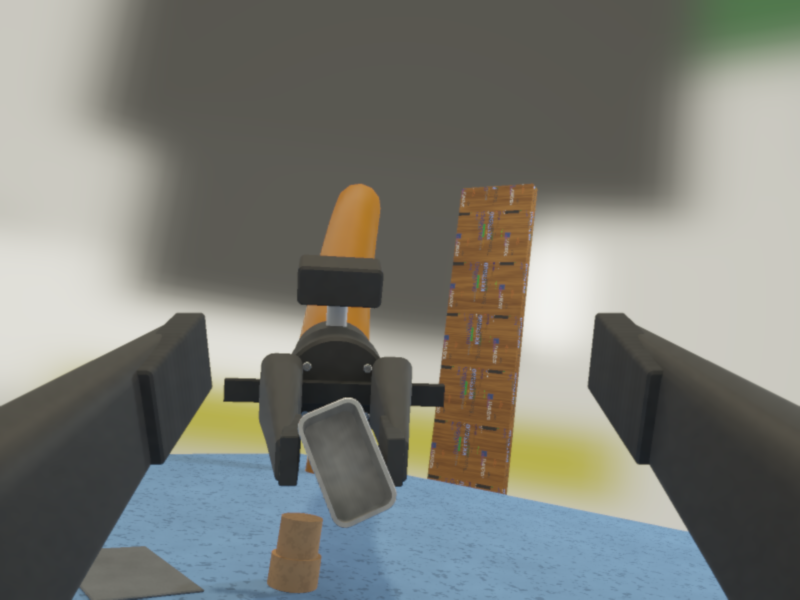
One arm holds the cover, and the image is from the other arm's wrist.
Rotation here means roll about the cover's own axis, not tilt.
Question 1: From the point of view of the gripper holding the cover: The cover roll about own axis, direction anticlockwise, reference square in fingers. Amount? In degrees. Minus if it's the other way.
-24
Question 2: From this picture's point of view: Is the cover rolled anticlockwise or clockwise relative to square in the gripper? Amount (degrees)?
24° anticlockwise
